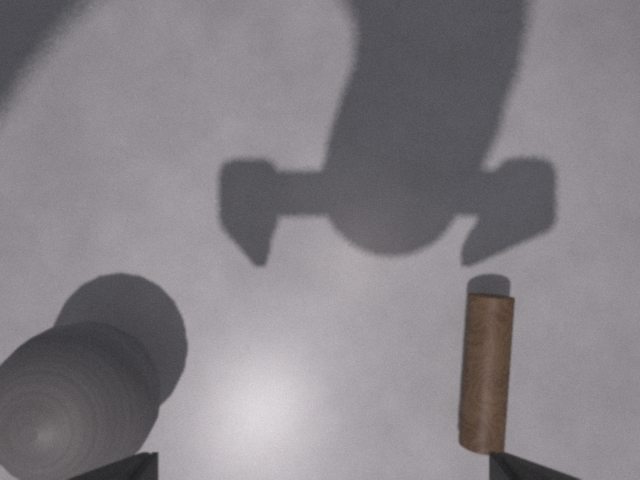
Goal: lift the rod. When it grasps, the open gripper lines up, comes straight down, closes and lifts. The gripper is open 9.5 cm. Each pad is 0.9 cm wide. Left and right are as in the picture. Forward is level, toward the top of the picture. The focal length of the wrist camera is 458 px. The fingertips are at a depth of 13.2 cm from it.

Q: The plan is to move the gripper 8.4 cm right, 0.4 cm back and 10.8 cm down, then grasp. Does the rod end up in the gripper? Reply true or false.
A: true

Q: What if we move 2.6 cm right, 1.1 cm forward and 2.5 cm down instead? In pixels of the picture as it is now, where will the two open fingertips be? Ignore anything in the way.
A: [260, 398] and [538, 397]

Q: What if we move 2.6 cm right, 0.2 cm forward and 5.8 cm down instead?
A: [272, 391] and [502, 391]
